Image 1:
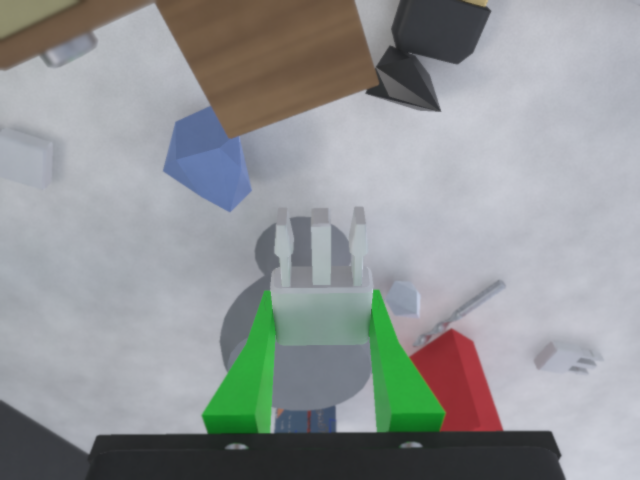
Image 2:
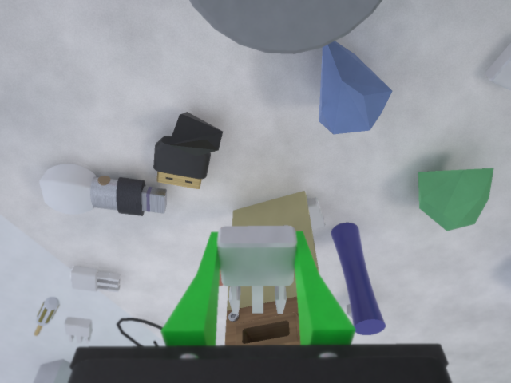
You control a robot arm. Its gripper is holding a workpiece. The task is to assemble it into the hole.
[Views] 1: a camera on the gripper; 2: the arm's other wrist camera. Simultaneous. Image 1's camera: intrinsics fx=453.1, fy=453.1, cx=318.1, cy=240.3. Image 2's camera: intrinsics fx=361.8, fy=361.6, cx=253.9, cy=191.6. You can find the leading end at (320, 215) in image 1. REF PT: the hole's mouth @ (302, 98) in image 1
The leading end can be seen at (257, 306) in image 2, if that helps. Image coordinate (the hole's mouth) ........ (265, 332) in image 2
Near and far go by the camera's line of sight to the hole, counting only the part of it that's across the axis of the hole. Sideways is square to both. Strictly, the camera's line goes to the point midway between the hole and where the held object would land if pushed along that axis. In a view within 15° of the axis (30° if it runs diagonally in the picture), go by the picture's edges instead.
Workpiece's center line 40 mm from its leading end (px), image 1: (322, 325)
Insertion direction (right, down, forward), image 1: [-0.35, -0.73, -0.59]
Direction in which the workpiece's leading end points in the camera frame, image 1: [-0.01, -0.77, -0.64]
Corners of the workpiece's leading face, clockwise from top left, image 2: (233, 299), (281, 298), (283, 313), (232, 314)
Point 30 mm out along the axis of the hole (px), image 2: (241, 298)
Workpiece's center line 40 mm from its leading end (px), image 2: (257, 241)
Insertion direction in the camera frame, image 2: [0.35, 0.71, 0.61]
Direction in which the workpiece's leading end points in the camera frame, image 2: [0.01, 0.77, 0.64]
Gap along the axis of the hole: 27 mm
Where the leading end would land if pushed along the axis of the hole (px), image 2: (277, 335)
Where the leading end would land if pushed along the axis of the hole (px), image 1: (274, 114)
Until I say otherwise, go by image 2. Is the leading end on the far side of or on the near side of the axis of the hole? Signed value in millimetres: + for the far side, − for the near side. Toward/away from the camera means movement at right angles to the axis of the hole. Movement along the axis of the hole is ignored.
-6
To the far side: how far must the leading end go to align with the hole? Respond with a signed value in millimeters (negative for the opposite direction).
+6
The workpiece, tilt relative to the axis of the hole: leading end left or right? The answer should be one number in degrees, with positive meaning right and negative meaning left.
-18
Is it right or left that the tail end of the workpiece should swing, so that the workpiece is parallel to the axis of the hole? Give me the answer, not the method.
Left
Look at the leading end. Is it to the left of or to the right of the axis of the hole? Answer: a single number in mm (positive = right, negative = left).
+4
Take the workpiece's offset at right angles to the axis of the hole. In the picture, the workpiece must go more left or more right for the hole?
More left
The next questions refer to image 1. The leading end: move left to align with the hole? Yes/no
No
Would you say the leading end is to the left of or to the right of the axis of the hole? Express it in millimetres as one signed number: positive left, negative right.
+7
